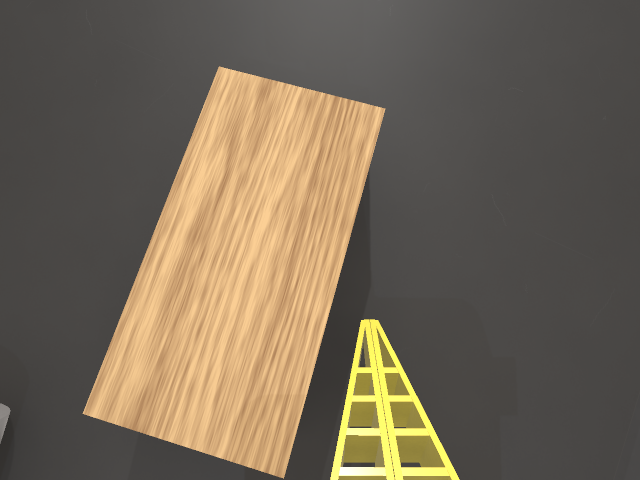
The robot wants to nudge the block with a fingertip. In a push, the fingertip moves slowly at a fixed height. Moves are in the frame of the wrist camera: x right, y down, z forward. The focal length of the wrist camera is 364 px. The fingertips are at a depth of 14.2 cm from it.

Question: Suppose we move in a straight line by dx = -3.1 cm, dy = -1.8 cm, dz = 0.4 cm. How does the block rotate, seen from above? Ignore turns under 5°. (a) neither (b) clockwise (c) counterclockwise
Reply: a
